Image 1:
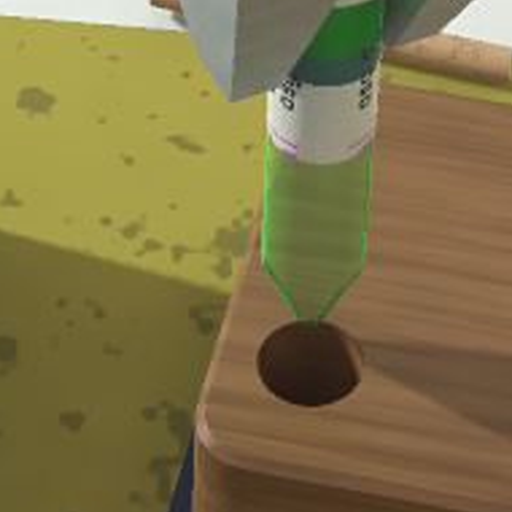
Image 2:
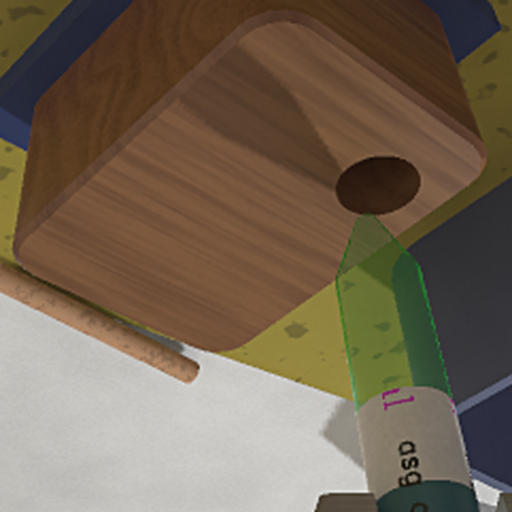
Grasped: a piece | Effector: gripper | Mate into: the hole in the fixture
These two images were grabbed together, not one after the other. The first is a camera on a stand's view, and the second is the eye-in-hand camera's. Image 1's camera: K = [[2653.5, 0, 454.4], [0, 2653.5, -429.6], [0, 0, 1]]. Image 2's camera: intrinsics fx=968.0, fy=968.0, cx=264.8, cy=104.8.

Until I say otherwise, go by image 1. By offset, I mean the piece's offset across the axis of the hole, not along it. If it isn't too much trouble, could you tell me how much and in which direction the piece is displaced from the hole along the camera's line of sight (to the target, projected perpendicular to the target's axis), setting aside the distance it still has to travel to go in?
4.2 mm away from the camera
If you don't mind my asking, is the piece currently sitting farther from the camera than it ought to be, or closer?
farther
